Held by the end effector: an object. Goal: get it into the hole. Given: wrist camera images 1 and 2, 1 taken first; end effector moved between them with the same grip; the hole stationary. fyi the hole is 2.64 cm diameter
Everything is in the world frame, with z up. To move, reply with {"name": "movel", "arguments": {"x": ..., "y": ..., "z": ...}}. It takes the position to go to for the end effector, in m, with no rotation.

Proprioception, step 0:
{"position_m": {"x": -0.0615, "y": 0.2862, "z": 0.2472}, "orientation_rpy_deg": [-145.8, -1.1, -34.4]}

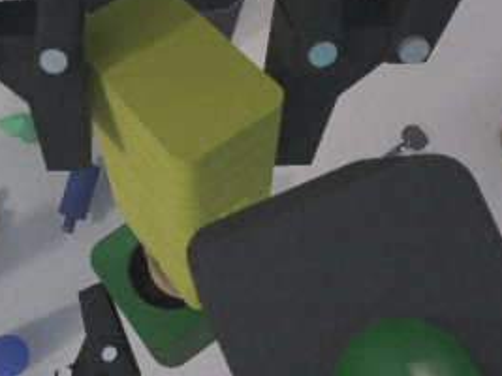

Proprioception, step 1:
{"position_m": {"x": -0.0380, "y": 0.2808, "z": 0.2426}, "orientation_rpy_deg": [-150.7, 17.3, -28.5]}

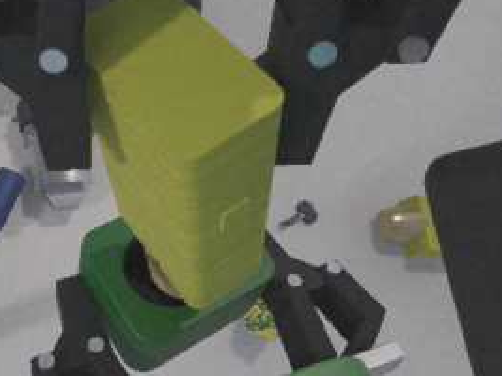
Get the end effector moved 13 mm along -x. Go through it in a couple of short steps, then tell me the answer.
Now at {"x": -0.0380, "y": 0.2808, "z": 0.2426}
Move by {"x": -0.0130, "y": 0.0000, "z": 0.0000}
x: -0.0380 - 0.0130 = -0.0510
y: 0.2808 + 0.0000 = 0.2808
z: 0.2426 + 0.0000 = 0.2426
Final answer: {"name": "movel", "arguments": {"x": -0.0510, "y": 0.2808, "z": 0.2426}}

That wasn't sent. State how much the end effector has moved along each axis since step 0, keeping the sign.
{"x": 0.0235, "y": -0.0054, "z": -0.0046}
